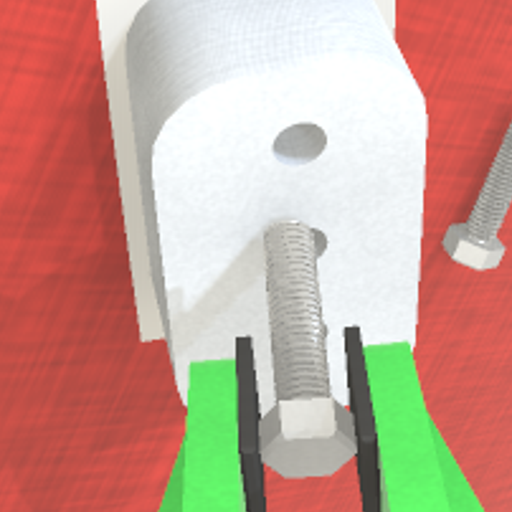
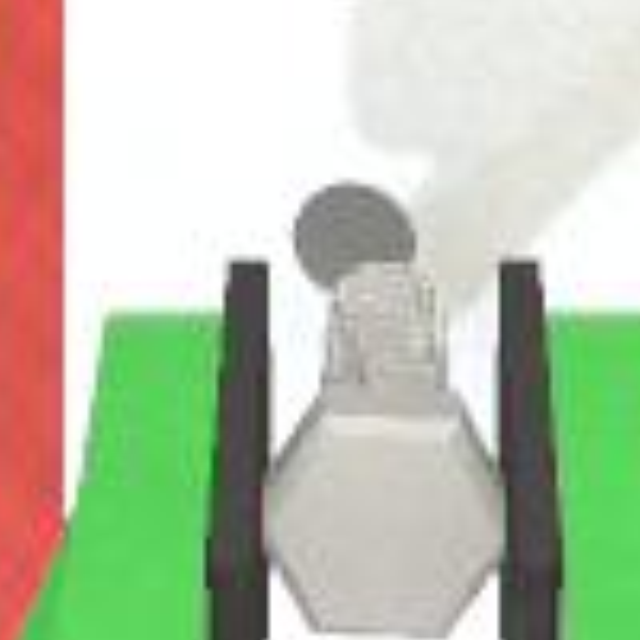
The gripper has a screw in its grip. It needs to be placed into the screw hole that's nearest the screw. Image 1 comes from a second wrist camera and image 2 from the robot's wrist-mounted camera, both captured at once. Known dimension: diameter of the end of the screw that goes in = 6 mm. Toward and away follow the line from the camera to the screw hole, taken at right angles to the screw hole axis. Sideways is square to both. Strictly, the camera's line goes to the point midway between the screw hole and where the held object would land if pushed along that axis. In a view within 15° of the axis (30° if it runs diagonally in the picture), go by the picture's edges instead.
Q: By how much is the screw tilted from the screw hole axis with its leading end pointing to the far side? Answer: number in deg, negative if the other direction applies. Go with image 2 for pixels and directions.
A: 9
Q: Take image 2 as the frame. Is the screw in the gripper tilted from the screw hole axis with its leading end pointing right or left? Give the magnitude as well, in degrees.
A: 7° left
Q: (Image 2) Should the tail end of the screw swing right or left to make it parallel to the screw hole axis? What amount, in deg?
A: 7° left
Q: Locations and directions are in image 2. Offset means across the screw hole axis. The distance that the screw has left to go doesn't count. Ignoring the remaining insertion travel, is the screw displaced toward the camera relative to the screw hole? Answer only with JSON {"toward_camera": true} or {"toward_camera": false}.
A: {"toward_camera": false}
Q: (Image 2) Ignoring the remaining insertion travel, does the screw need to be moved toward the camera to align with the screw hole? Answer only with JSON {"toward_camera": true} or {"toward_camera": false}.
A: {"toward_camera": true}
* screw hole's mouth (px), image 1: (302, 246)
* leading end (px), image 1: (287, 234)
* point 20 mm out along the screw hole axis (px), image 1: (346, 371)
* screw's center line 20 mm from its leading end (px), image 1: (301, 377)
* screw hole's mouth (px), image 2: (353, 241)
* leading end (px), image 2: (384, 316)
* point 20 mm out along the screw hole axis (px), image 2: (271, 403)
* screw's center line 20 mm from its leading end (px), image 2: (384, 450)
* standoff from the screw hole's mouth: 1.0 mm
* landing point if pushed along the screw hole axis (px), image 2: (387, 309)
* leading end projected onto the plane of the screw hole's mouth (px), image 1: (285, 229)
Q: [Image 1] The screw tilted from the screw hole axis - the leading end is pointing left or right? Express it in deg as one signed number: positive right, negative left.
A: 10
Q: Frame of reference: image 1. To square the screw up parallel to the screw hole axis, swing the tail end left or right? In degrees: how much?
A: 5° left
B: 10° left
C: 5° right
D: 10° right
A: D
